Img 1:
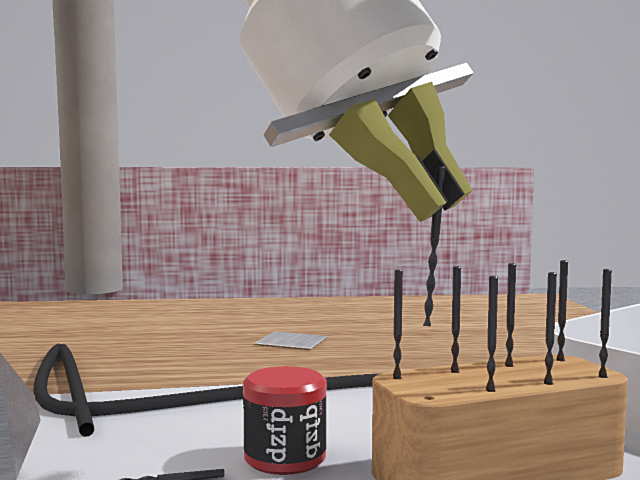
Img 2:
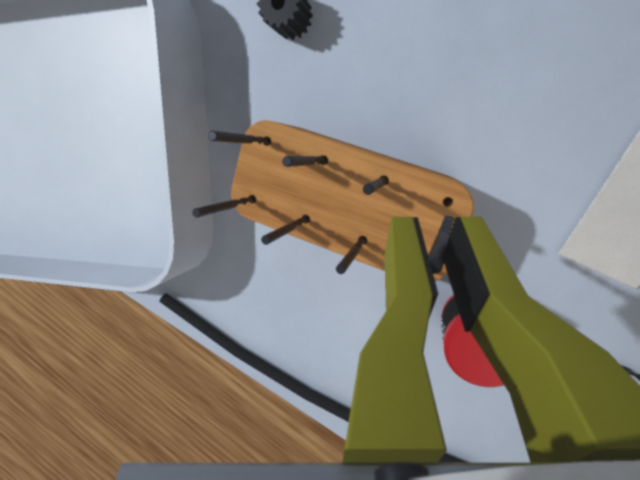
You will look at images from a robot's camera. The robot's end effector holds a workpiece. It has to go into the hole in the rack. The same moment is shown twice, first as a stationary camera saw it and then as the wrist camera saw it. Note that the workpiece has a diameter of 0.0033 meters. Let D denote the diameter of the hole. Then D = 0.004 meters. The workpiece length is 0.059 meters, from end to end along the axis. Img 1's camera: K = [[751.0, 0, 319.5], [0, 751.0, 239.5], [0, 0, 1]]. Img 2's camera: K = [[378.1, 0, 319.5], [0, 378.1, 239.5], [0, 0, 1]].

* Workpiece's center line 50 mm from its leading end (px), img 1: [439, 190]
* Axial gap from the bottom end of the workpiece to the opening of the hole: 26.5 mm
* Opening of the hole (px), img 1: [428, 397]
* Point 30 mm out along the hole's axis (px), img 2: [453, 212]
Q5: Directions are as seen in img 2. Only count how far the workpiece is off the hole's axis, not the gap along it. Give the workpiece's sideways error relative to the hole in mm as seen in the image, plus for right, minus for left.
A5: -0.8 mm
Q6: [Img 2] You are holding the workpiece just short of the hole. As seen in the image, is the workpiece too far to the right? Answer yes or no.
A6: No
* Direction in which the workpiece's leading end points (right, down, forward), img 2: [0.36, -0.20, 0.91]
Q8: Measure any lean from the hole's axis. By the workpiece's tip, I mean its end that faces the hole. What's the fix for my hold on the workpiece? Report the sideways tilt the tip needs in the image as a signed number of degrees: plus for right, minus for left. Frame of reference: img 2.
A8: -6°
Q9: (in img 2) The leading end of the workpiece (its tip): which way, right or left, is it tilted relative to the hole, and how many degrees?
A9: Right, 6°
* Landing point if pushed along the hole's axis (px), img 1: [425, 395]
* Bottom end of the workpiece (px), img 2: [449, 218]
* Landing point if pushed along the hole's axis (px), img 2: [445, 208]
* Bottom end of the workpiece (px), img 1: [427, 325]
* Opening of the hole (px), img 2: [448, 202]
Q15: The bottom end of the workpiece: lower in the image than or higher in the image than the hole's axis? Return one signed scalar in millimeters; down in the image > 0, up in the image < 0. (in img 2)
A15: +2.4
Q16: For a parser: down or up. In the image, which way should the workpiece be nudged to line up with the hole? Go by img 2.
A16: up
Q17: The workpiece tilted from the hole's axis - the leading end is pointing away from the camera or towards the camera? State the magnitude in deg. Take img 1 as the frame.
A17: Towards, 4°
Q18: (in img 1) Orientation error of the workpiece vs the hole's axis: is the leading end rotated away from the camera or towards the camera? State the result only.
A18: Towards
